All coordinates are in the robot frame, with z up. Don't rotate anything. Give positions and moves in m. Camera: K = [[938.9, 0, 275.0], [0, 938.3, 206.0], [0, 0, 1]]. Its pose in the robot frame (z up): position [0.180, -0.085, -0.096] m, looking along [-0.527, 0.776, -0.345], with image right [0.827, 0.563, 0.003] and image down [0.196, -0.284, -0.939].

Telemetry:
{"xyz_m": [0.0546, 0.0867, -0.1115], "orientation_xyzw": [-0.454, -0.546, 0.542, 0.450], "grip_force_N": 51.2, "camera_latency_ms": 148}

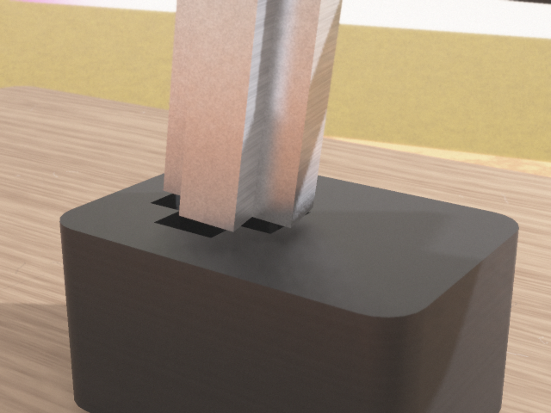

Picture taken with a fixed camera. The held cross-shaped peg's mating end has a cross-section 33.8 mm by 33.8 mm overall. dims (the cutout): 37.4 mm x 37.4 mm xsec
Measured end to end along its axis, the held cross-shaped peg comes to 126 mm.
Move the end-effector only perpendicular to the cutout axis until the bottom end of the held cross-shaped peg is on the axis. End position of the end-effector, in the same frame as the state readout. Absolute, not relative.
[0.0487, 0.0907, -0.1115]
